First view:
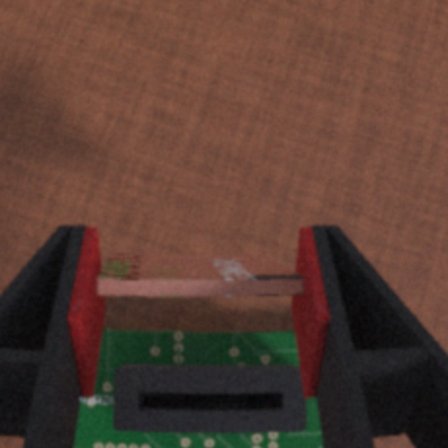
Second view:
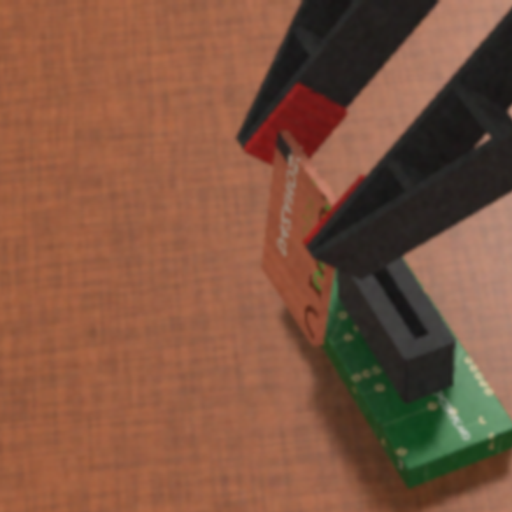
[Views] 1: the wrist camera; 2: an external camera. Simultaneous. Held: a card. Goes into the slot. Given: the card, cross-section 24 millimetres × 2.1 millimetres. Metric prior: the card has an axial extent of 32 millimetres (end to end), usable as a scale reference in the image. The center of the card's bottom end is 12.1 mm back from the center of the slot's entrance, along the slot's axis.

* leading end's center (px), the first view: (188, 260)
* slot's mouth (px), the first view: (210, 401)
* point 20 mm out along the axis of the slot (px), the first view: (212, 415)
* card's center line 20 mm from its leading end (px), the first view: (195, 275)
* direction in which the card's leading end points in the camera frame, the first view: [-0.06, 0.17, 0.98]
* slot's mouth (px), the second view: (394, 294)
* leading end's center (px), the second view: (291, 306)
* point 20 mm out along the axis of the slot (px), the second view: (394, 223)
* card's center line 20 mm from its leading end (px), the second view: (302, 222)
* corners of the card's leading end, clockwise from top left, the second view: (260, 268), (270, 266), (322, 344), (312, 347)
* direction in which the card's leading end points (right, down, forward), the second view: [-0.12, 0.66, 0.74]
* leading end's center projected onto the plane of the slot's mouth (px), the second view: (294, 347)
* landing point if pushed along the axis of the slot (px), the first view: (189, 267)
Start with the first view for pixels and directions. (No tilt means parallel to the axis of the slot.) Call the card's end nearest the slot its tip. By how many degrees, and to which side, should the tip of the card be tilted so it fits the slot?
4° to the right
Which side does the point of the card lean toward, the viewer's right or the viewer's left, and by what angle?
The viewer's left, 4°
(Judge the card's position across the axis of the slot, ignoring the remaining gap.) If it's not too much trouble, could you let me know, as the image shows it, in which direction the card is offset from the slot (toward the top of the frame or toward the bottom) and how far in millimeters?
Toward the top of the frame, 24.0 mm
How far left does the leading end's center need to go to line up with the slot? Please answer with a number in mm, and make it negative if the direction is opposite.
-3.6
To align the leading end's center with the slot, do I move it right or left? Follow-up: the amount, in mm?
3.6 mm right
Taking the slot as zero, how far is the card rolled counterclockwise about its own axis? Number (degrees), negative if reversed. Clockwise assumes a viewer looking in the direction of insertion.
1
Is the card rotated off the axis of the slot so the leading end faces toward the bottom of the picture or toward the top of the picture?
up
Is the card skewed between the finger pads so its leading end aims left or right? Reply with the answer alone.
left
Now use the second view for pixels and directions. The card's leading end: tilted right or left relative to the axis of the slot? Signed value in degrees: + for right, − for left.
-9
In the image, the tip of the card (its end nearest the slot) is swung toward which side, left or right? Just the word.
left
